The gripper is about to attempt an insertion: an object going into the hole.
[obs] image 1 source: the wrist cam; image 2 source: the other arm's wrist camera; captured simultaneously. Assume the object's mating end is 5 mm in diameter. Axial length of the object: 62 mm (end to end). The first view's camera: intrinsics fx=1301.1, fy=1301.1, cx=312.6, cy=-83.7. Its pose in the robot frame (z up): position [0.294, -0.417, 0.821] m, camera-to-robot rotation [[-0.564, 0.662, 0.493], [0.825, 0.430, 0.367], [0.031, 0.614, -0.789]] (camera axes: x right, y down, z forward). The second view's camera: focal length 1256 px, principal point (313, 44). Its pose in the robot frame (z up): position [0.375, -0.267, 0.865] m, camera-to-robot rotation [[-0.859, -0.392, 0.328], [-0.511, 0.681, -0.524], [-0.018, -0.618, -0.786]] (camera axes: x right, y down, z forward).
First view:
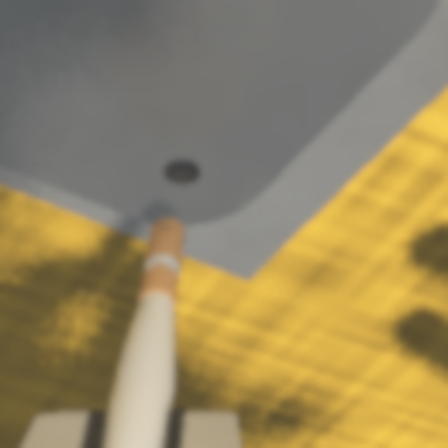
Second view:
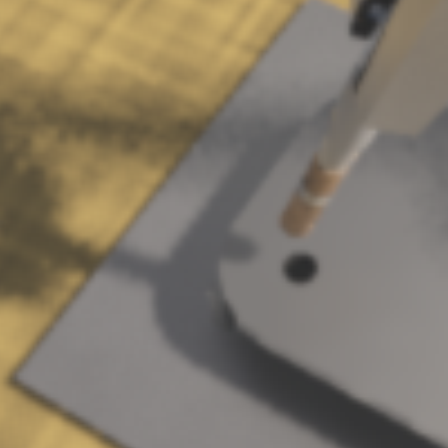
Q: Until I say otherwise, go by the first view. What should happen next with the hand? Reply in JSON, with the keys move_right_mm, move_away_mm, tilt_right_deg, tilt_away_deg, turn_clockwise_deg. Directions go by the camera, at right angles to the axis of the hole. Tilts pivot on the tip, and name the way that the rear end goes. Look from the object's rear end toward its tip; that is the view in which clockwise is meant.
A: {"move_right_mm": 1.5, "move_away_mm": -0.6, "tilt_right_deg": 3, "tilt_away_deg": 19, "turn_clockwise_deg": 0}
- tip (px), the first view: (167, 232)
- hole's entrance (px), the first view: (182, 172)
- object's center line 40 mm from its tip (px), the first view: (138, 423)
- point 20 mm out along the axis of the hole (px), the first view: (175, 282)
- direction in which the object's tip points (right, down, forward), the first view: [-0.02, -0.32, 0.95]
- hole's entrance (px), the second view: (300, 268)
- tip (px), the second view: (294, 224)
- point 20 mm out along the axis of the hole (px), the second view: (296, 201)
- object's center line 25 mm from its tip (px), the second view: (349, 131)
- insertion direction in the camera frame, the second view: [0.02, 0.62, 0.79]
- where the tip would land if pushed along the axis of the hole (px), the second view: (297, 259)
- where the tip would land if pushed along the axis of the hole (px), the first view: (171, 174)
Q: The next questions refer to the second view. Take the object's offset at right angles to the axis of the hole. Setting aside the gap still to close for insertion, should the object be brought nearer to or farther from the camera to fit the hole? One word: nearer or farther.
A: nearer
